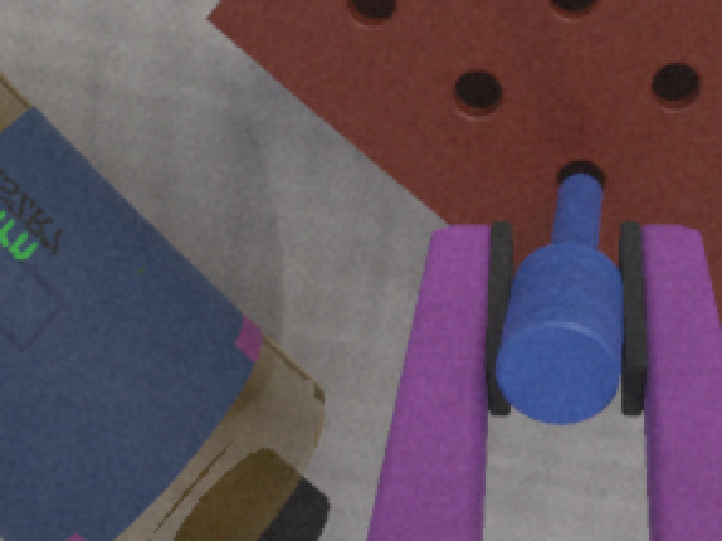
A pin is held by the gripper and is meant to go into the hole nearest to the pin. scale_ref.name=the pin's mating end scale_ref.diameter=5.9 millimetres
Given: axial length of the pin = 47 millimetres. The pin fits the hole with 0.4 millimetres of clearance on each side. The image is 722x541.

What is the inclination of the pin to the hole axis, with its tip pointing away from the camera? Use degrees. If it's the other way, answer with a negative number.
0
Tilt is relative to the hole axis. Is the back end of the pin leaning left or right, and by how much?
Left, 3°
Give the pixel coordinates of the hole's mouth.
(580, 183)
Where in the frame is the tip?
(580, 192)
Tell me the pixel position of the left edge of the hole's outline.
(556, 183)
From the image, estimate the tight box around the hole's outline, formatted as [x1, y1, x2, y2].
[556, 161, 604, 204]
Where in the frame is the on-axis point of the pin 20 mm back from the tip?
(572, 258)
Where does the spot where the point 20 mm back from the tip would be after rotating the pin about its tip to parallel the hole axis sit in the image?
(582, 258)
